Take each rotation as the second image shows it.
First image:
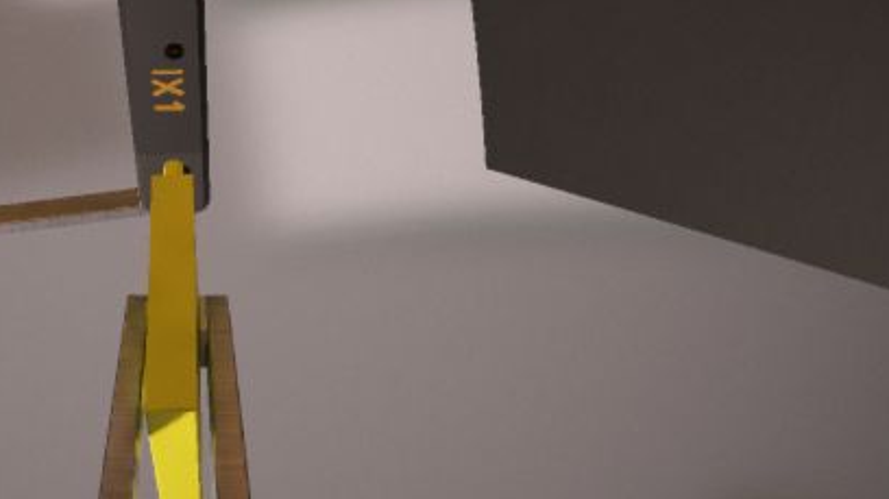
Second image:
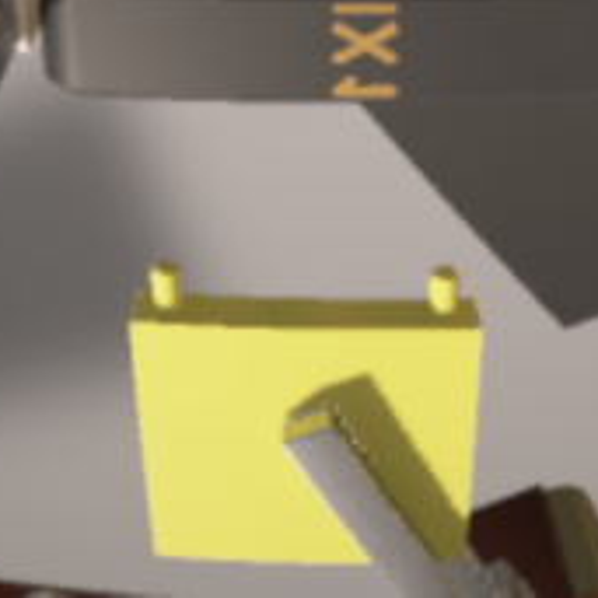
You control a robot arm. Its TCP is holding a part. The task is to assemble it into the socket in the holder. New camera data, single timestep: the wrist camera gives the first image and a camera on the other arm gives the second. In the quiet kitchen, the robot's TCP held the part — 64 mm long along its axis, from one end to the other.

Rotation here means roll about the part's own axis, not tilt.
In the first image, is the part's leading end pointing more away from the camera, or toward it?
away

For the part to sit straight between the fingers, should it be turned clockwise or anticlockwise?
anticlockwise

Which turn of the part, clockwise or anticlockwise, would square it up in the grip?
anticlockwise
